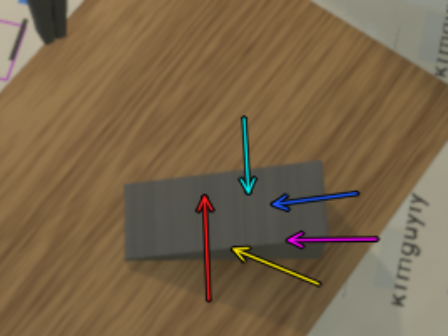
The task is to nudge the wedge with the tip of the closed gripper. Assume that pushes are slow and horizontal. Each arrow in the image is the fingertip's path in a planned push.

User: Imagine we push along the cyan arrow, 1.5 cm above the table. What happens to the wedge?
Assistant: It slides along with almost no turn.
